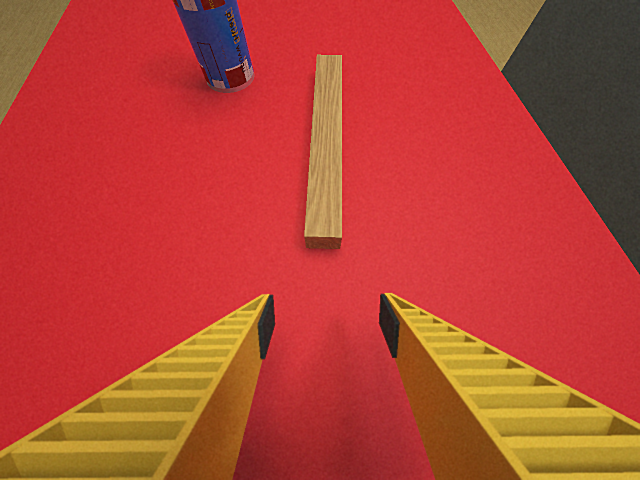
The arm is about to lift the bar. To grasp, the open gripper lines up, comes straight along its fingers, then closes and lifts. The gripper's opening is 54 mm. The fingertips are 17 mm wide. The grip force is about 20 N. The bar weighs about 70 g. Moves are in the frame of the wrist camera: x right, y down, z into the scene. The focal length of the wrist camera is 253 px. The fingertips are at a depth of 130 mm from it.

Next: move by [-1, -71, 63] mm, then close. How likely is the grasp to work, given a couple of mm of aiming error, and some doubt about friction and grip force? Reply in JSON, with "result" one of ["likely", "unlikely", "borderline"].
{"result": "likely"}

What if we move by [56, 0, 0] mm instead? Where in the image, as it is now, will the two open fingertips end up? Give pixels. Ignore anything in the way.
[383, 309] and [488, 308]

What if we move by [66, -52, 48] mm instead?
[380, 216] and [456, 215]

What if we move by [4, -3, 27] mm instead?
[289, 291] and [376, 291]

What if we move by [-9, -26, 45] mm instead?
[273, 254] and [351, 253]
